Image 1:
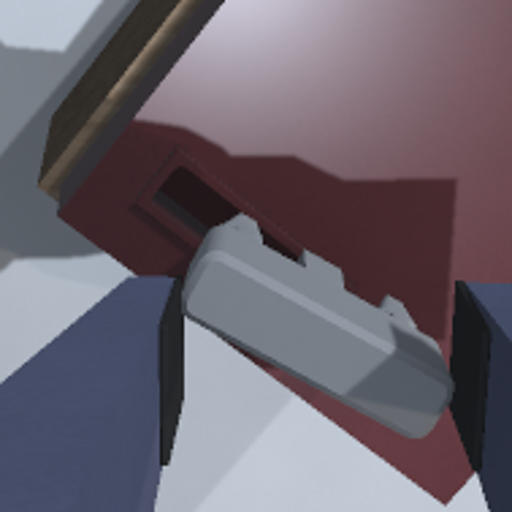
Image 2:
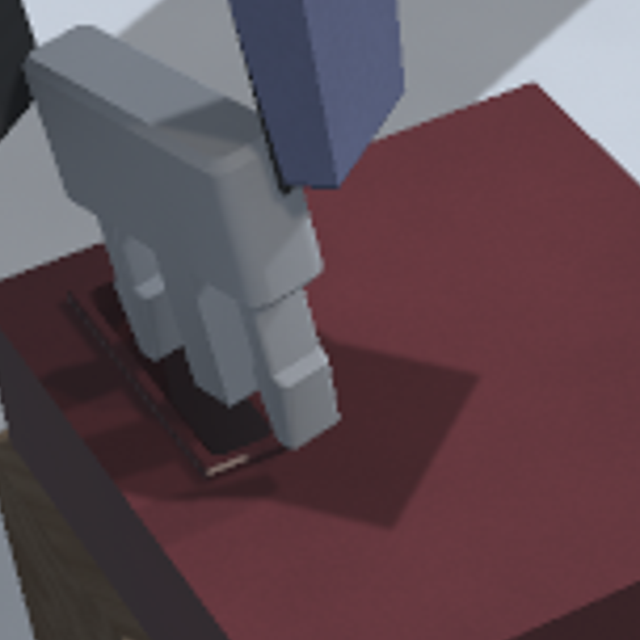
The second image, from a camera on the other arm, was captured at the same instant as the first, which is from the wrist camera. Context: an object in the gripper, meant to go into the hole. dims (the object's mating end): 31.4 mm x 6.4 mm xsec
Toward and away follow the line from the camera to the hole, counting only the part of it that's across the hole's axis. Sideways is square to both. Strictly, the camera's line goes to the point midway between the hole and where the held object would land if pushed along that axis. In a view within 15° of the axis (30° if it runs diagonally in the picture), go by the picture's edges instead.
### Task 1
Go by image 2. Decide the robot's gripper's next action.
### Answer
Tilt the object's tail end 6.6 degrees right and 5.8 degrees towards the camera, pivoting on its leading end. Roll it 10.5 degrees clockwise, as seen from its tail end. Move the object 5.9 mm left and 7.9 mm away from the camera. Then slide it straight in.
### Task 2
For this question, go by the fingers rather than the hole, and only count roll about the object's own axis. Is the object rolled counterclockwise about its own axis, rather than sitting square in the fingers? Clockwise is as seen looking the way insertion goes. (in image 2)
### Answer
No
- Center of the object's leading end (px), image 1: (311,277)
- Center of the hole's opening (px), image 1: (249,249)
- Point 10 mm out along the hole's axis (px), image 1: (257,268)
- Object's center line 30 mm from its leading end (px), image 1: (317,337)
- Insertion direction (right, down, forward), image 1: [-0.14, -0.33, 0.93]
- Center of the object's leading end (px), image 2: (237,384)
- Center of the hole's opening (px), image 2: (177,361)
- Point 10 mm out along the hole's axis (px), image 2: (164,286)
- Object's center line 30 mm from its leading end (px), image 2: (161,133)
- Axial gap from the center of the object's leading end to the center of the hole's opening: 2.3 mm
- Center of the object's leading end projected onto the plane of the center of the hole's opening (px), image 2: (240,400)
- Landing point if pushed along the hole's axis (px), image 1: (309,272)
